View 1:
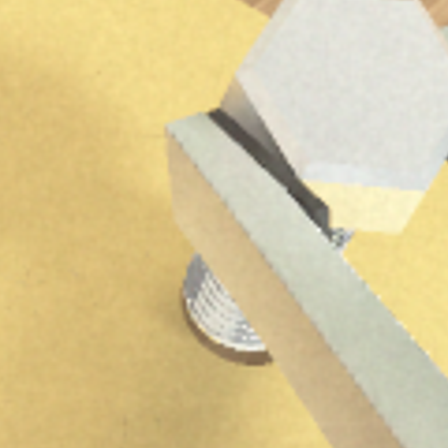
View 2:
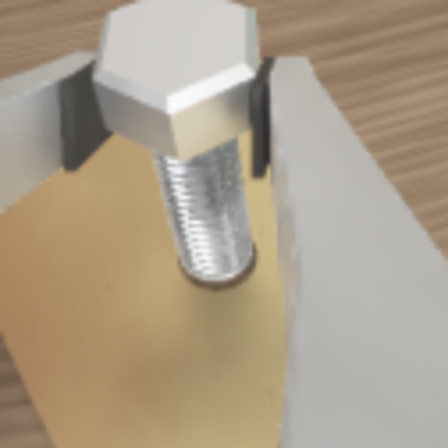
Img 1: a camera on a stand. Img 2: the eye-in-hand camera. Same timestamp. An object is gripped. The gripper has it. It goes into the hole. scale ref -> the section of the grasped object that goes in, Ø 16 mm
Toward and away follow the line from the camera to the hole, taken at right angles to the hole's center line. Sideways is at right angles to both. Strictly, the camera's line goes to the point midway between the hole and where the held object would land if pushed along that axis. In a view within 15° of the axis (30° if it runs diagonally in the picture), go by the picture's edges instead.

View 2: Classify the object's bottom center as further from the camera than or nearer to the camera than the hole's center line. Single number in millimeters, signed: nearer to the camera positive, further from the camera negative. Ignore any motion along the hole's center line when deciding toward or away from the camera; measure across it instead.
-1

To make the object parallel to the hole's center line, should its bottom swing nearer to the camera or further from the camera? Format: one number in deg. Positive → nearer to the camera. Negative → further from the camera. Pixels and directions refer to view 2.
+1.1

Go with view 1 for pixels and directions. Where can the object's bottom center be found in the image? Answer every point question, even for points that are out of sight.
(243, 296)

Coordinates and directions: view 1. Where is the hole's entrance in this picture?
(246, 304)

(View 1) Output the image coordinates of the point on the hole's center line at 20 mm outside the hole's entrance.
(280, 237)

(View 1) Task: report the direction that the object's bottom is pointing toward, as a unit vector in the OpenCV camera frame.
[-0.09, 0.53, 0.84]

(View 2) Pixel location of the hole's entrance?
(217, 256)

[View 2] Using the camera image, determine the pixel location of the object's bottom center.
(215, 250)

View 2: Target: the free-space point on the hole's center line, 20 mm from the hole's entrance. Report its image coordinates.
(207, 201)

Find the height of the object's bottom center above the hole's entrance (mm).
1 mm

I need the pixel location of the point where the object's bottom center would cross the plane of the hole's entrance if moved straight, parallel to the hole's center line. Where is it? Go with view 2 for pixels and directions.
(216, 254)

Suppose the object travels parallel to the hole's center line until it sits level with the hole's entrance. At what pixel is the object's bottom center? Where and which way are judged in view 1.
(240, 300)

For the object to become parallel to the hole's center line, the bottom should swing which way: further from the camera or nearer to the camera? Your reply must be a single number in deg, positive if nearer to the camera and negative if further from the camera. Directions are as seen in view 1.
+0.8

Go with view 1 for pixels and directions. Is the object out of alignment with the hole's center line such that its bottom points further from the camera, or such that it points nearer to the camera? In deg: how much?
further, 0.8°
